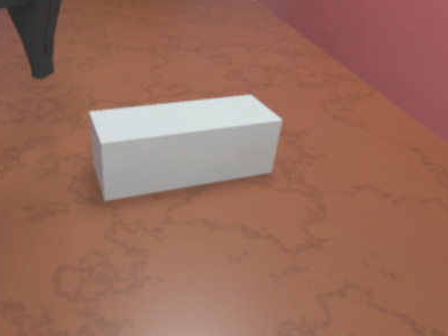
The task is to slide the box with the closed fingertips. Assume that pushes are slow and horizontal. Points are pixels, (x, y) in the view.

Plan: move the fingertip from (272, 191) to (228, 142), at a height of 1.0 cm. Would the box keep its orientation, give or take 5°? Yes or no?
No
